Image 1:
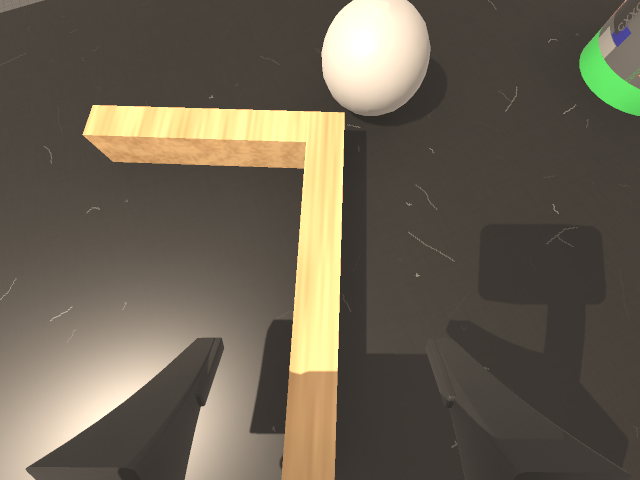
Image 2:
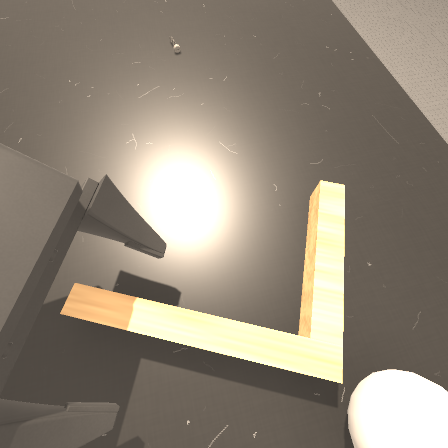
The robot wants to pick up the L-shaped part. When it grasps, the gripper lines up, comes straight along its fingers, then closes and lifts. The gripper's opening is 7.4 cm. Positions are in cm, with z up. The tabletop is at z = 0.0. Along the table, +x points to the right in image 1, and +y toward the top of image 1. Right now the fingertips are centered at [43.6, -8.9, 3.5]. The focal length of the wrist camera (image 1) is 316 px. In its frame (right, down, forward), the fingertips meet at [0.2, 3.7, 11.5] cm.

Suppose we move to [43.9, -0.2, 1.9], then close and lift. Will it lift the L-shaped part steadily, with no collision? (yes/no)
yes
